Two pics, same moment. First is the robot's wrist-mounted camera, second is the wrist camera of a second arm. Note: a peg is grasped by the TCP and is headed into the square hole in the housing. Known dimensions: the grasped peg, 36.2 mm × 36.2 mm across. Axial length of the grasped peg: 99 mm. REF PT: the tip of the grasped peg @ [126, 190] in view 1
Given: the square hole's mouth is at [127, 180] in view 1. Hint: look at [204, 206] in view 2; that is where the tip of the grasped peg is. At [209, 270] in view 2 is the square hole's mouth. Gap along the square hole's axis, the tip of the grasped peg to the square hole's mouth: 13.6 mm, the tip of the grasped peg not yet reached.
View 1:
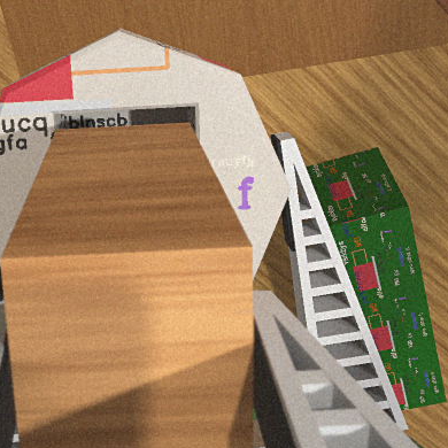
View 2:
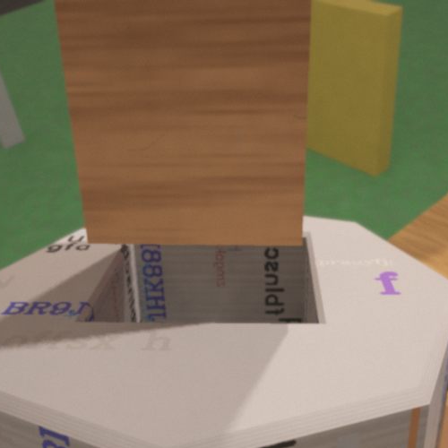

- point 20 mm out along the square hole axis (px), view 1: [127, 196]
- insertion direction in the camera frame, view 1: [0.03, -0.24, 0.97]
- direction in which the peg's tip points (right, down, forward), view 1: [0.01, -0.28, 0.96]
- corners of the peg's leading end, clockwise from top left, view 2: [133, 178], [295, 177], [302, 245], [87, 243]
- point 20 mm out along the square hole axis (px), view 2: [204, 174]
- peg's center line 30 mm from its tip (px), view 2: [197, 43]
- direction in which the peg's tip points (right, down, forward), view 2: [0.03, 0.90, 0.44]
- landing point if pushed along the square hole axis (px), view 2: [207, 269]
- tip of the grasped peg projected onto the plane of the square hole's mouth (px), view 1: [126, 179]

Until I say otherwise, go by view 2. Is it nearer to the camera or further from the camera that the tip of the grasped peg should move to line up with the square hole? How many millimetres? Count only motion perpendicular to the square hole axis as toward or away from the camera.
nearer, 0.2 mm

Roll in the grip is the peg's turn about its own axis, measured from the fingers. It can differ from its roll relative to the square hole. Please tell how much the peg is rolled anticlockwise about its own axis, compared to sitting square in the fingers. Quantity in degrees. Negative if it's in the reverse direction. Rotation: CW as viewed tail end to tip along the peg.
0

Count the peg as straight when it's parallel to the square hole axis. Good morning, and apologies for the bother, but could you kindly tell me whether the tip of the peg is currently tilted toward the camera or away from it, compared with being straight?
Away

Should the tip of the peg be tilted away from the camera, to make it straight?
No
